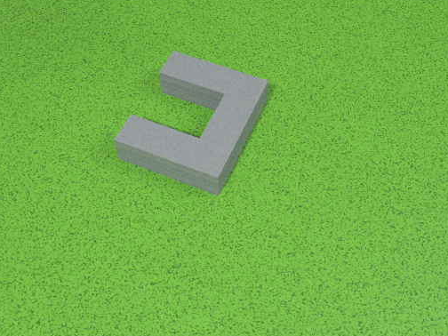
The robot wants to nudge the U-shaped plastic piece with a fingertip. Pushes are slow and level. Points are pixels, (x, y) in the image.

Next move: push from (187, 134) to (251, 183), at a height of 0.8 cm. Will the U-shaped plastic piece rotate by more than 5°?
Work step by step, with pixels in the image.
In the image, it goes mostly right.
The center of mass is at (201, 121).
The push's line passes below the center of mass.
Pushing right, below the center of mass, turns it counterclockwise.
Answer: Yes.
